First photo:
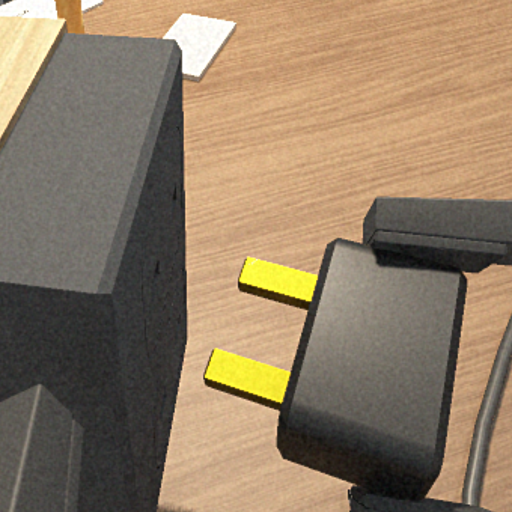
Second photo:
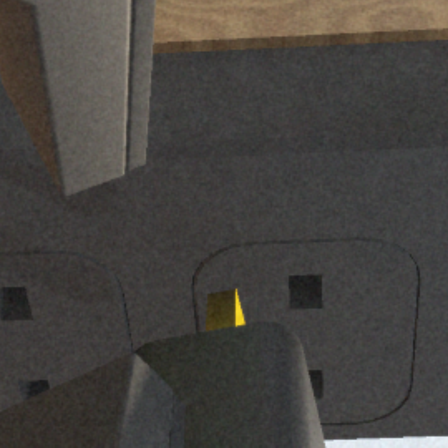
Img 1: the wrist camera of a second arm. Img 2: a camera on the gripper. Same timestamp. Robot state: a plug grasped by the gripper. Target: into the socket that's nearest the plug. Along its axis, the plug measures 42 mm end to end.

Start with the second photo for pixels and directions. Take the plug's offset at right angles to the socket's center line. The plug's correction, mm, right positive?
9.8 mm
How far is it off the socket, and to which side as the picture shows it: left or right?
9.8 mm to the left
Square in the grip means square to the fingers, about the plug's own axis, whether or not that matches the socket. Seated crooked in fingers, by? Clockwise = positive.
+21°
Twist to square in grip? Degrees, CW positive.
-21°
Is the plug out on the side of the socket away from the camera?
No
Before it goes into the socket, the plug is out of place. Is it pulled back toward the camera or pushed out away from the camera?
Pulled back
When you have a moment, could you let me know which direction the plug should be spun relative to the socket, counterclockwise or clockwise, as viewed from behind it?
Clockwise
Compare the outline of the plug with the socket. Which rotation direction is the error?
Counterclockwise
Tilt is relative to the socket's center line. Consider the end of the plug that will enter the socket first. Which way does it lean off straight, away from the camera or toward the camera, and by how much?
Away from the camera, 12°
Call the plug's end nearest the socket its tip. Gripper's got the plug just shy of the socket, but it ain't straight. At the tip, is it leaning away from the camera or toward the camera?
Away
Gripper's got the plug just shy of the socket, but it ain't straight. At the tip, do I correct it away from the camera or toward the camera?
Toward
